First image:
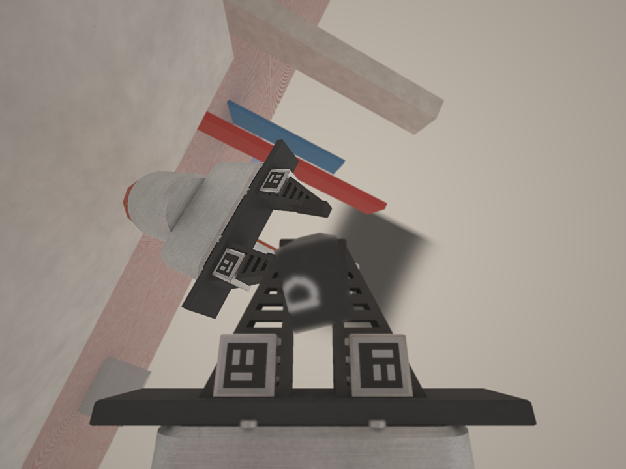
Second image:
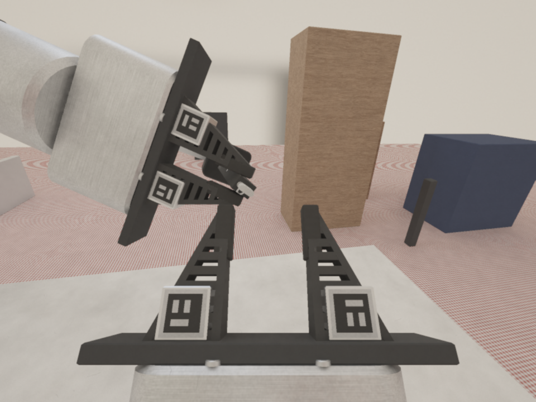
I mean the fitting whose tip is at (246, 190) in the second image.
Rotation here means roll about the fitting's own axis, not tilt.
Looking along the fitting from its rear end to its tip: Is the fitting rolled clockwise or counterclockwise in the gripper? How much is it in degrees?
Counterclockwise, 14°
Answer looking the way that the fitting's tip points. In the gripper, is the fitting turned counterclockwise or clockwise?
Counterclockwise
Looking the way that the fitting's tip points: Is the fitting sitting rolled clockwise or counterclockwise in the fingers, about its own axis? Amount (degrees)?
Counterclockwise, 14°
